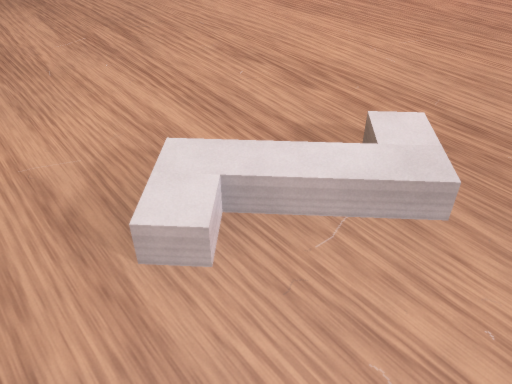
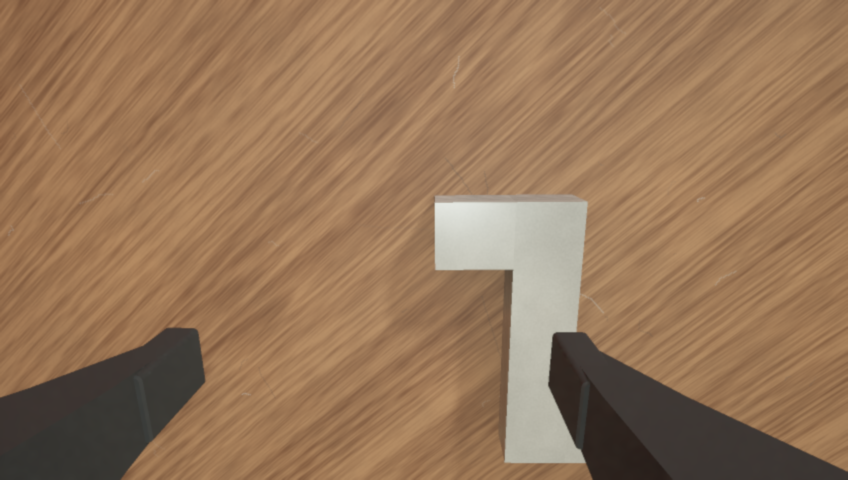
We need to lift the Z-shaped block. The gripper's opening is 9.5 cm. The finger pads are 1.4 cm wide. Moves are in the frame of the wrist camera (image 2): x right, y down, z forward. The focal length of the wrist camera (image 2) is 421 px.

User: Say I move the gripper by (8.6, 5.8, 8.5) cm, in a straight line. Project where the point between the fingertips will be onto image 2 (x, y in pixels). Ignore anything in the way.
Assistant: (576, 430)

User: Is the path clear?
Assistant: Yes

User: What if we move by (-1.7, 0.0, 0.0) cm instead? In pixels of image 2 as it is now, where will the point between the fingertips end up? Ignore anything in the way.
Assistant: (314, 358)

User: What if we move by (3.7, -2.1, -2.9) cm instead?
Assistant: (538, 294)

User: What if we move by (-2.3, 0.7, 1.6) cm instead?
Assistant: (306, 365)

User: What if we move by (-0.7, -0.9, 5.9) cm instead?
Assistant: (375, 297)
